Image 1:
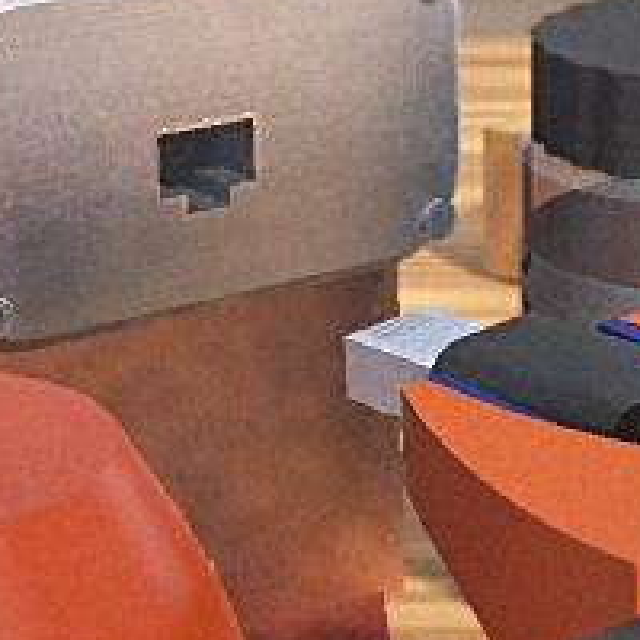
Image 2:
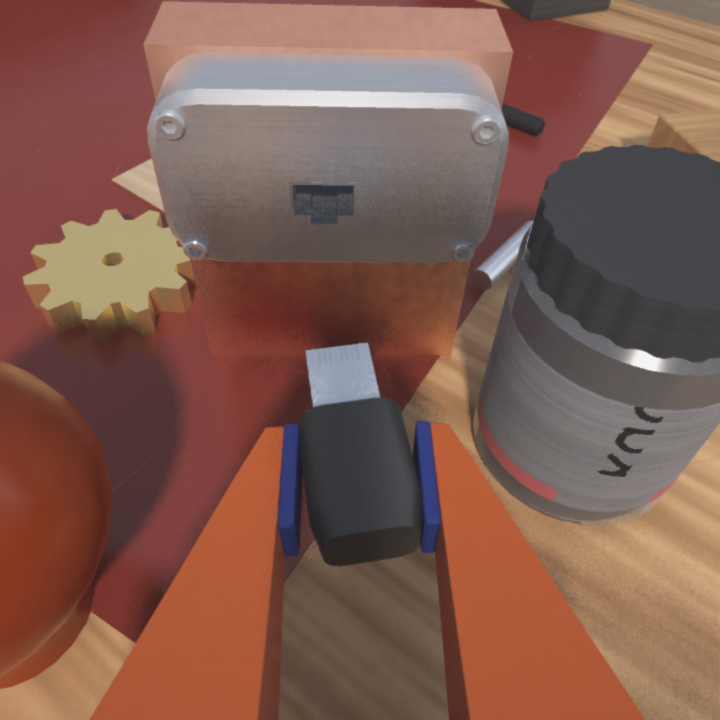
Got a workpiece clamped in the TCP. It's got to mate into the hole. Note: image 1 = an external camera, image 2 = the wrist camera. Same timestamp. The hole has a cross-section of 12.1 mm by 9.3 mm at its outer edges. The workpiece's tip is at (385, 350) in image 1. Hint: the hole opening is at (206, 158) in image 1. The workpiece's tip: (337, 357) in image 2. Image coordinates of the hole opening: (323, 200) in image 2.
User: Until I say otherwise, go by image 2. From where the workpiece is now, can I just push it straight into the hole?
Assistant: No. Swing the workpiece's rear end 8° left, pivoting on its leading end. Roll it 2° clockwise, as seen from its rear end. Shift the workpiece 3.1 mm left and 14.7 mm closer to the camera. Then push it straight in.
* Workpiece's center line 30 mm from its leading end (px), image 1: (600, 426)
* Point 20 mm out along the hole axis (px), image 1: (309, 199)
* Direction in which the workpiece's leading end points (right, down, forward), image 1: [-0.71, -0.22, 0.67]
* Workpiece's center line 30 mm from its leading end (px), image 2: (363, 499)
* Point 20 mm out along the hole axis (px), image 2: (321, 266)
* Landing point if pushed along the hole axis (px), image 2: (337, 257)
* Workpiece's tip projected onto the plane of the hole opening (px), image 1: (234, 283)

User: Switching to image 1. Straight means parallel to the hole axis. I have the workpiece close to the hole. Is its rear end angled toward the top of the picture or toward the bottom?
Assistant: Top

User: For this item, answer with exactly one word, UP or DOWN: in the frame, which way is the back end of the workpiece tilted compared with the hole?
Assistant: UP
